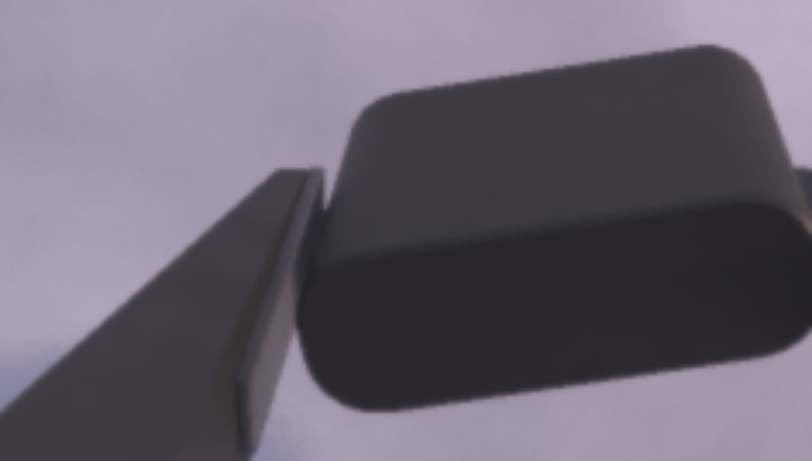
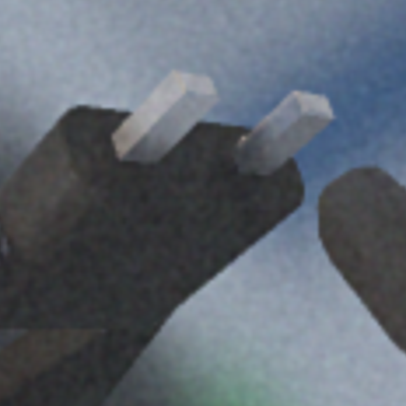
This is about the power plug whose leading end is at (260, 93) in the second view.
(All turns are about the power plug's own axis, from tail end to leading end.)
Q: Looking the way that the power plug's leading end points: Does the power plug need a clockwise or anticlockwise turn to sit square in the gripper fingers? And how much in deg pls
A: clockwise, 9°

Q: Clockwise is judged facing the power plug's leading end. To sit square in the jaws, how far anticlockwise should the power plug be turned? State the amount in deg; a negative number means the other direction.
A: 9

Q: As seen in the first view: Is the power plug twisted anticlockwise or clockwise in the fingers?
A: anticlockwise

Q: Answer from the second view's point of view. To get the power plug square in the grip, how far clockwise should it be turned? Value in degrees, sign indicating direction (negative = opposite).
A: -9
